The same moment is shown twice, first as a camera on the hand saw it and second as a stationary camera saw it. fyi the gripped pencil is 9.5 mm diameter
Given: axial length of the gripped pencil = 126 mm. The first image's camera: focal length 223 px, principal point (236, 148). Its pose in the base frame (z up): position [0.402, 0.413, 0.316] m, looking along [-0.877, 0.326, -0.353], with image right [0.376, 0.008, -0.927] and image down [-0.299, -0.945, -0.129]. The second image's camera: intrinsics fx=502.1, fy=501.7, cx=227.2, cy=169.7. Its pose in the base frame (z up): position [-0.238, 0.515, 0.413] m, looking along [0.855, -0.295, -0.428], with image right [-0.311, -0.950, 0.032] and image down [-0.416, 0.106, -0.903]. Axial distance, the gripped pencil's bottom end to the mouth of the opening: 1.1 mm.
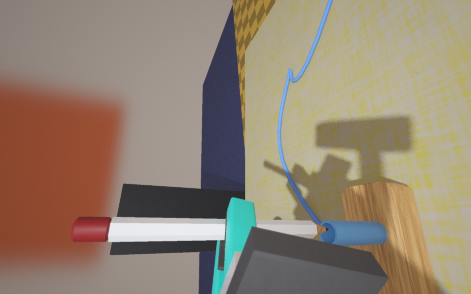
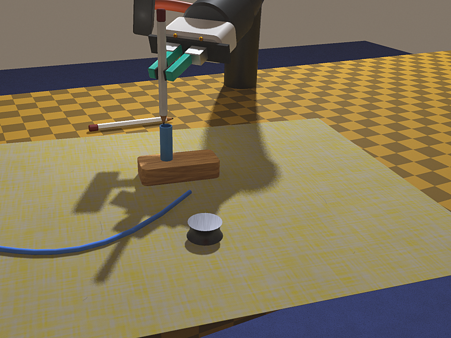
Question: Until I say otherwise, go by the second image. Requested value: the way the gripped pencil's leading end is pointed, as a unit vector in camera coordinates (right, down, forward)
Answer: [-0.03, 0.90, 0.43]

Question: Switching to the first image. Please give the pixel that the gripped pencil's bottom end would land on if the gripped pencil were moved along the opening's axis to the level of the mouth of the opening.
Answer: (329, 229)

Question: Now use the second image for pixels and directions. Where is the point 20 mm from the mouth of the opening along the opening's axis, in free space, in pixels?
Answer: (165, 108)

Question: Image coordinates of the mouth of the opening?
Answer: (165, 125)

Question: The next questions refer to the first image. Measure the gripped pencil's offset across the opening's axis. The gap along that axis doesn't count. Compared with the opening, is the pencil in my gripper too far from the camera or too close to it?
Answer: It's too close to the camera.

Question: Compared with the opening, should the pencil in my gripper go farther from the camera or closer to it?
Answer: It should go farther from the camera.

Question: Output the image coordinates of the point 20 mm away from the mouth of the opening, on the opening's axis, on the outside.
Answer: (299, 233)

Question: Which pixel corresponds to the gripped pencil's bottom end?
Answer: (327, 229)

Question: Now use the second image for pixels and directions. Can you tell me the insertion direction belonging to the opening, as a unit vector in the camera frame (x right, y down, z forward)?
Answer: [-0.03, 0.90, 0.43]

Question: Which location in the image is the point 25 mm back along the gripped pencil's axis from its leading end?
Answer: (163, 103)

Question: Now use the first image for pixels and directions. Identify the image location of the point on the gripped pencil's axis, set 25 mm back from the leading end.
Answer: (292, 229)

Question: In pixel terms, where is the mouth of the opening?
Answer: (327, 233)

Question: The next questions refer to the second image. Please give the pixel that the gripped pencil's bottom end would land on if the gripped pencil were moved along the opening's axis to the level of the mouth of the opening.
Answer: (163, 125)

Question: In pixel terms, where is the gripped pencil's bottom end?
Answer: (163, 124)

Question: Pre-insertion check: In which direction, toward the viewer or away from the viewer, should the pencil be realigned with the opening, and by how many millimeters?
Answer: Toward the viewer, 1.3 mm
